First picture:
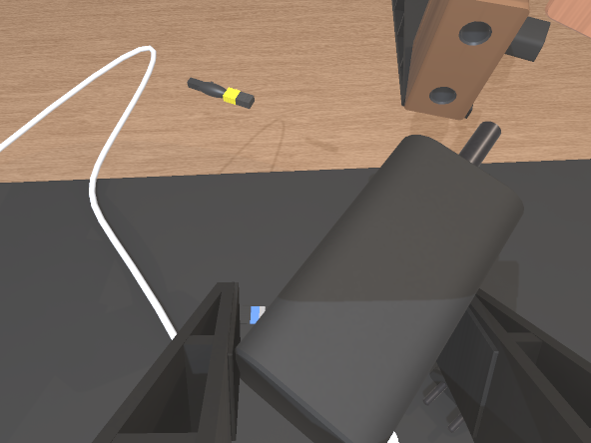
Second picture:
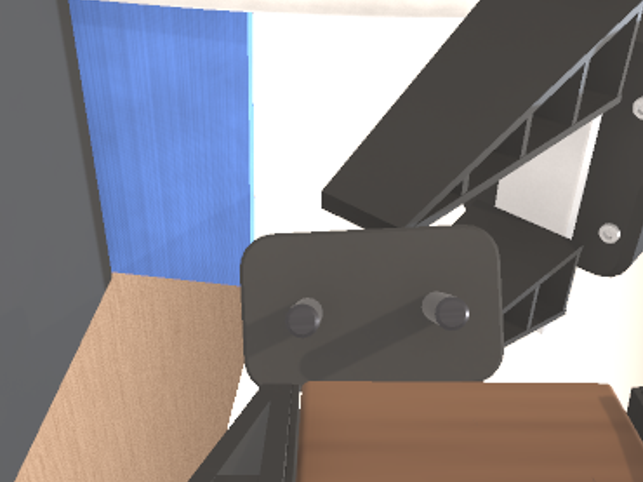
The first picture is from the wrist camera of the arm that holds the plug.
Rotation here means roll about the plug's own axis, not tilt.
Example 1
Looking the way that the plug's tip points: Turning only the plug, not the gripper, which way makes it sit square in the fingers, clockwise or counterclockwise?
Counterclockwise

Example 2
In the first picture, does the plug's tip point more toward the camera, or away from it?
Away

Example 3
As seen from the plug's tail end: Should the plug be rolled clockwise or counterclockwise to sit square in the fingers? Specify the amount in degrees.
Counterclockwise, 4°
